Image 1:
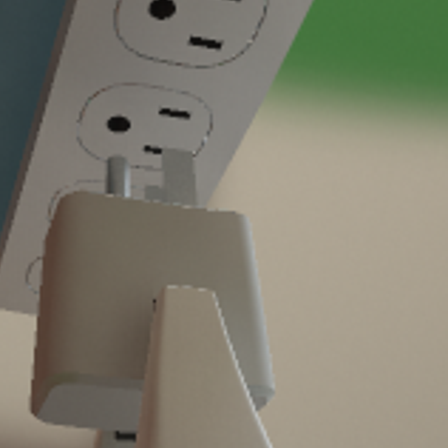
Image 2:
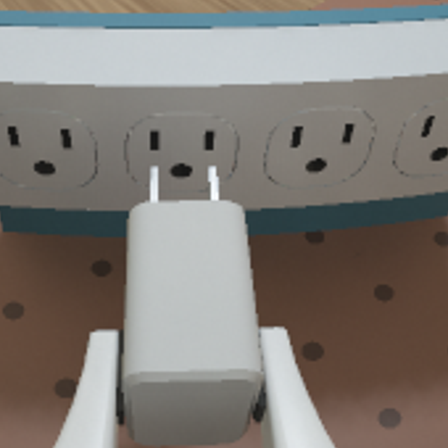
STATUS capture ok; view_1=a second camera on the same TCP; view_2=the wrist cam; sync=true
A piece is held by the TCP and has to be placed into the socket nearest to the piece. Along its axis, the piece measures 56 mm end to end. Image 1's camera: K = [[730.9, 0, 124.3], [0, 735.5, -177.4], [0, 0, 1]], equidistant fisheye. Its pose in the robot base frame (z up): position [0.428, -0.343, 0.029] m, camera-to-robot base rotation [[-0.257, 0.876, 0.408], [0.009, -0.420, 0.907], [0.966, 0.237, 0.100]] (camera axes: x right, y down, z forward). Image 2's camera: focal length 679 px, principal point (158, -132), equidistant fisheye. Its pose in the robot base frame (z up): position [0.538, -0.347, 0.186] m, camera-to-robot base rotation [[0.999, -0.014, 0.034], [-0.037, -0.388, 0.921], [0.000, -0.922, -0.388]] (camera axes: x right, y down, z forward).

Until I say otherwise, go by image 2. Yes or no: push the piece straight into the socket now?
Yes. It's lined up and straight, so push it straight in.
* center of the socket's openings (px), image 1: (144, 129)
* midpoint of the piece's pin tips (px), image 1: (144, 165)
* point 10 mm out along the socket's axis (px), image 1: (145, 162)
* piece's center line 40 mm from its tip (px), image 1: (148, 331)
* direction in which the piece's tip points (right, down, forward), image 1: [0.00, -0.39, 0.92]
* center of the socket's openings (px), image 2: (181, 155)
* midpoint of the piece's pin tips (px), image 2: (182, 189)
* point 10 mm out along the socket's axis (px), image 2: (182, 186)
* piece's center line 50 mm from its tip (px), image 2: (189, 387)
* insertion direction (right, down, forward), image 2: [0.00, -0.39, 0.92]
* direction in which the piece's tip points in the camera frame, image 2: [0.00, -0.39, 0.92]
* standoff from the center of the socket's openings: 11 mm
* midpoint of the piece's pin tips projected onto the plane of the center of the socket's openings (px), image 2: (181, 155)
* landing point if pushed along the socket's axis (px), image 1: (143, 128)
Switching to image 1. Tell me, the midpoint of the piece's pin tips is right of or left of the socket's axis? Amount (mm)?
0 mm
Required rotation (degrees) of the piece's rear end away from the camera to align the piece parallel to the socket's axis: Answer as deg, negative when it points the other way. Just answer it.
0
